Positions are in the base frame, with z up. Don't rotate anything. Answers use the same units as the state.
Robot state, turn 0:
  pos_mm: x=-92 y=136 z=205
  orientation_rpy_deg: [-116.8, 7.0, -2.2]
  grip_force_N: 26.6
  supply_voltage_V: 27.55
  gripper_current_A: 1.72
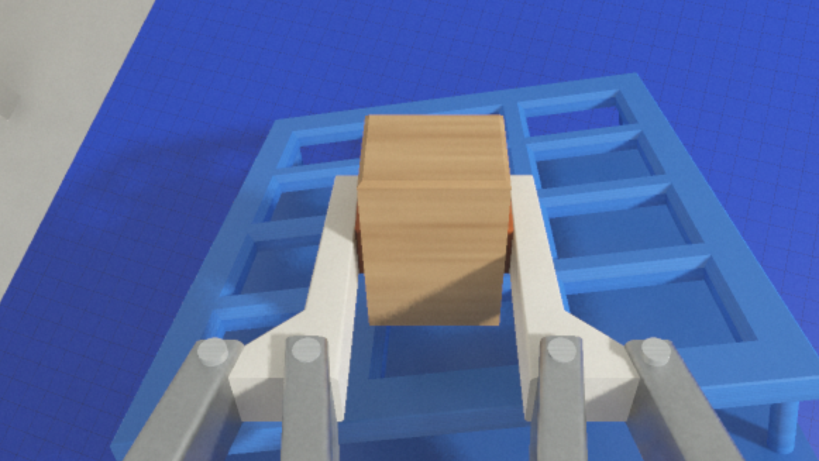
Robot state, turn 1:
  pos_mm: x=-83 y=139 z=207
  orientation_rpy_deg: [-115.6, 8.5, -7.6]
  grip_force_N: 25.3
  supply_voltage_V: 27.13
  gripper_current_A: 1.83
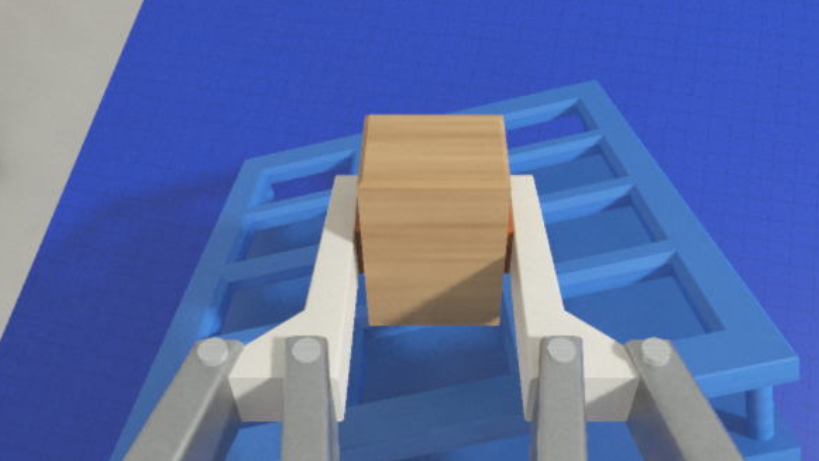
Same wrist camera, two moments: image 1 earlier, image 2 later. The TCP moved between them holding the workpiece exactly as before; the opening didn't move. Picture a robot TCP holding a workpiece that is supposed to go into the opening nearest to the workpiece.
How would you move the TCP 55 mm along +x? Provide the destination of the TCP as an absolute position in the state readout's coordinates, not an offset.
x=-28 y=139 z=207
